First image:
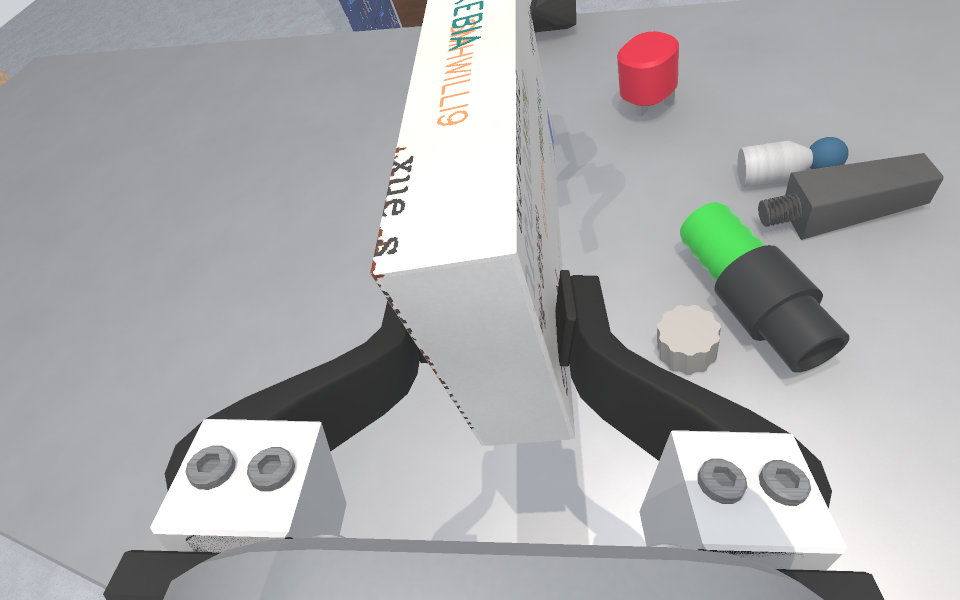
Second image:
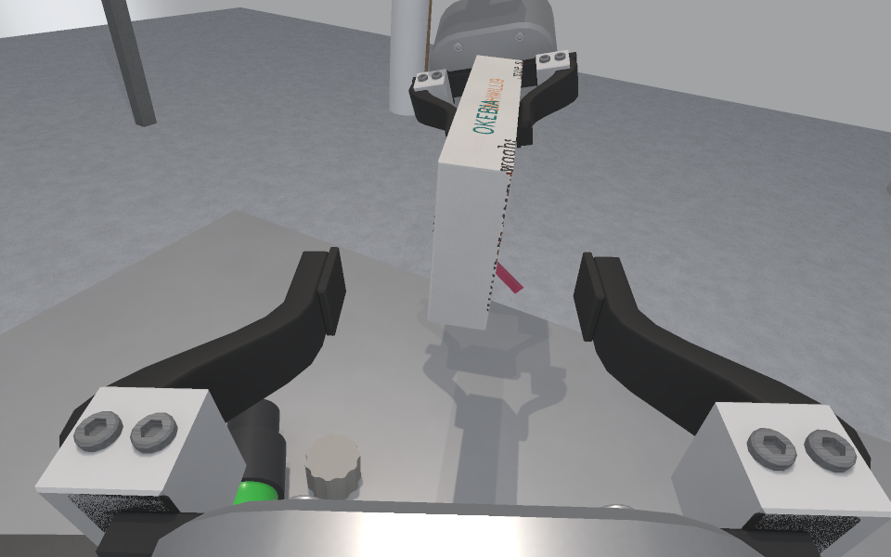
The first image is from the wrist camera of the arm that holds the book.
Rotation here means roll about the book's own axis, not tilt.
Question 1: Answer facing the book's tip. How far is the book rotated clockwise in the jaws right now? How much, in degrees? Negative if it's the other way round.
15

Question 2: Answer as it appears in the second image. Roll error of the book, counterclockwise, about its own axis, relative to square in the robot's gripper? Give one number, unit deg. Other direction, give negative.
-15

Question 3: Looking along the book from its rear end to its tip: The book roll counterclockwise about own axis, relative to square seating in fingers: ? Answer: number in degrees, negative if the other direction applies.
15
